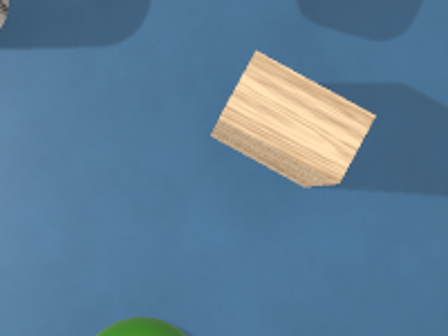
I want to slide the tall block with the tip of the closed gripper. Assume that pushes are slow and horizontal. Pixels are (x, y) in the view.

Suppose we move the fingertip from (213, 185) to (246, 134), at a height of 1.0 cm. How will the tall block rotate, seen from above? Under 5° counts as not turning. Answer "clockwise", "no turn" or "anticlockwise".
clockwise
